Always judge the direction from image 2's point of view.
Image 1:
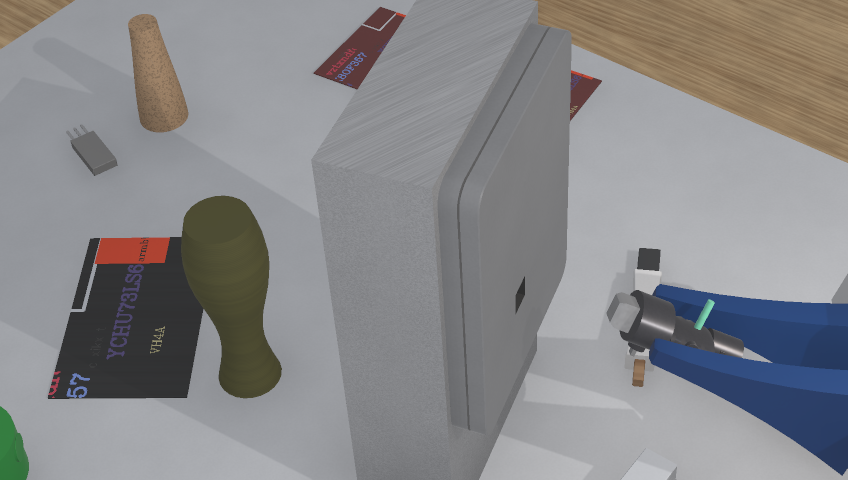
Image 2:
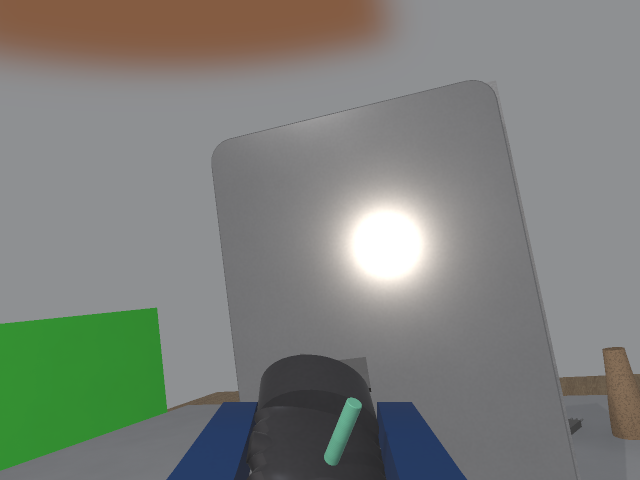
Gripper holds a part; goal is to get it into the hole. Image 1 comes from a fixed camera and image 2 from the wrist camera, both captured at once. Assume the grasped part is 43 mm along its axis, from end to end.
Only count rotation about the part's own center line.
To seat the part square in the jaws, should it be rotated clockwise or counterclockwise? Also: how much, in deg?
counterclockwise, 19 degrees
